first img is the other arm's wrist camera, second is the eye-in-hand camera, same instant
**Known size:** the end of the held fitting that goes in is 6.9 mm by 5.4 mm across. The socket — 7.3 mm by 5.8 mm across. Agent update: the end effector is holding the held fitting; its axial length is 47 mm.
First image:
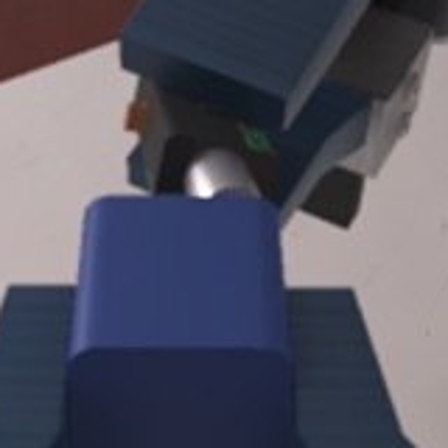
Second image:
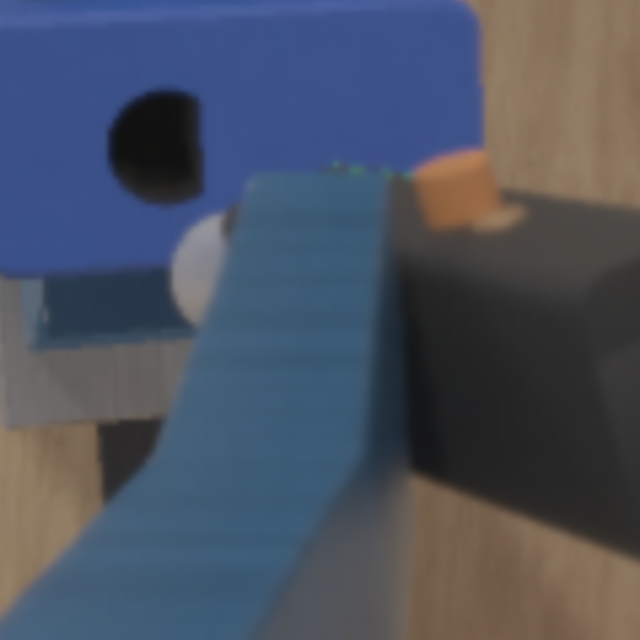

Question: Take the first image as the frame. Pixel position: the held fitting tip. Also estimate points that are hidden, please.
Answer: [231, 219]
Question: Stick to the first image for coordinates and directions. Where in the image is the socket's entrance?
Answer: [184, 299]
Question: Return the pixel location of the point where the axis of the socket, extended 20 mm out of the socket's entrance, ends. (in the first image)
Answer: [185, 167]
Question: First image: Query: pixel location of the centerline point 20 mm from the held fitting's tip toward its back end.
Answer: [207, 157]
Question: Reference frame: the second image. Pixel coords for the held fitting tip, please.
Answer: [228, 273]
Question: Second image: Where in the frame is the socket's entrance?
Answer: [167, 147]
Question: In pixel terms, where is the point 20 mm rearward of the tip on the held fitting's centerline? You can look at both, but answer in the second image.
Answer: [390, 316]
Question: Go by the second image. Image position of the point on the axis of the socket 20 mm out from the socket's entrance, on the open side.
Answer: [198, 219]
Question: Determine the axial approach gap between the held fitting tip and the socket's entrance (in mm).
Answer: 14.2
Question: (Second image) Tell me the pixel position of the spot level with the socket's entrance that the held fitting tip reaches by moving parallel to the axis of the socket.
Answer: [203, 218]
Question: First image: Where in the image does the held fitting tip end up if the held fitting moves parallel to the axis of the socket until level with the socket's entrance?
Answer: [235, 316]
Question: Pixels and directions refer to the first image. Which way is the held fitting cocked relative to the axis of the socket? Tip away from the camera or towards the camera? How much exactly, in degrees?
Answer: 17° towards
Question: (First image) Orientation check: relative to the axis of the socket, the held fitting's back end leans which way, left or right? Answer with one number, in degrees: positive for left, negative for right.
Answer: 7
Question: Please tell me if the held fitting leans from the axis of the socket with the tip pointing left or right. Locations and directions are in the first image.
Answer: Right
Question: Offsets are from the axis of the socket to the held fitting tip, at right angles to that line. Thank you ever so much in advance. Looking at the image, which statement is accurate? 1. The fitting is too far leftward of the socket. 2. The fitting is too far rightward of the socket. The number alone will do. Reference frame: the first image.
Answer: 2
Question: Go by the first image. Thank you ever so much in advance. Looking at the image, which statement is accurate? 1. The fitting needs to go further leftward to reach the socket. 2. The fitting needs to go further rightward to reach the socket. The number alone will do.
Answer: 1
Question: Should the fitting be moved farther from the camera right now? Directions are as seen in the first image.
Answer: No
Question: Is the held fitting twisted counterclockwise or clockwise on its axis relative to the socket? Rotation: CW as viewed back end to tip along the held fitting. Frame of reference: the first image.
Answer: Counterclockwise
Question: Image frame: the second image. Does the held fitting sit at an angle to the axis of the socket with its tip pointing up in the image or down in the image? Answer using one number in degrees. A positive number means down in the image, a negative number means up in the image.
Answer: 6
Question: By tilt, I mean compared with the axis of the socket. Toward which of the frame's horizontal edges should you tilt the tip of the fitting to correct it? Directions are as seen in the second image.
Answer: Toward the top edge
